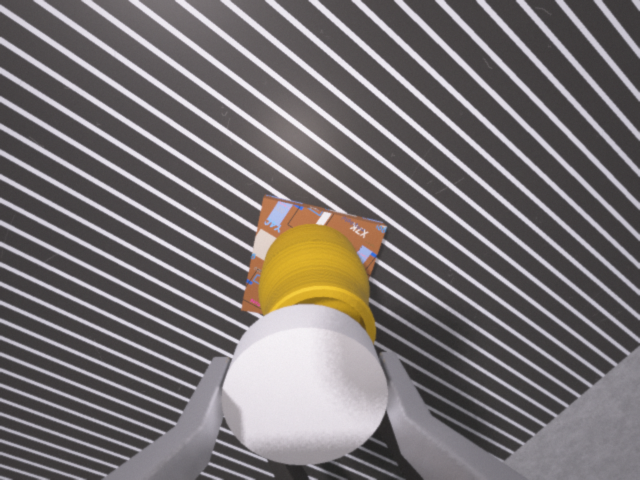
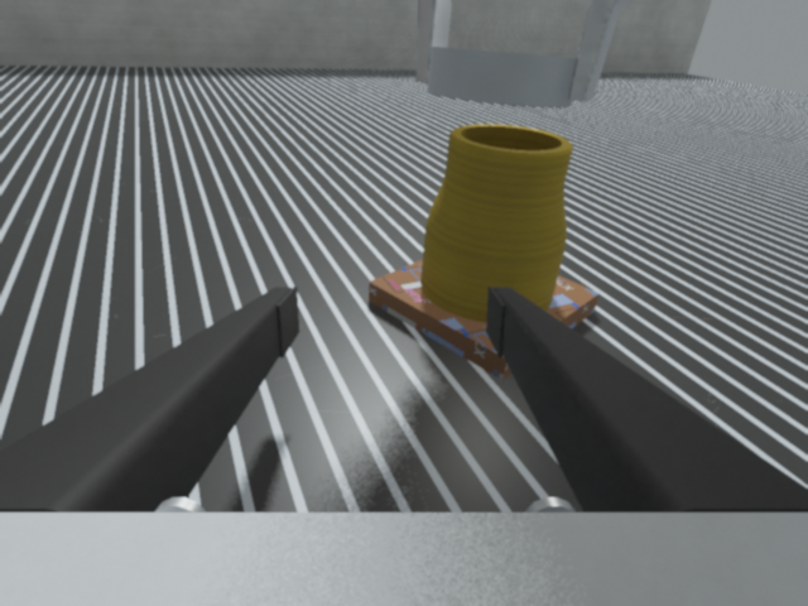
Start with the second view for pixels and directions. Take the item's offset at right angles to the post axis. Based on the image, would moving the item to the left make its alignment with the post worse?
Yes
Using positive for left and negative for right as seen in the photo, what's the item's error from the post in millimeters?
+6.7 mm
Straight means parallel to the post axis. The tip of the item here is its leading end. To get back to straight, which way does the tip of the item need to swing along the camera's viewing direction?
Away from the camera
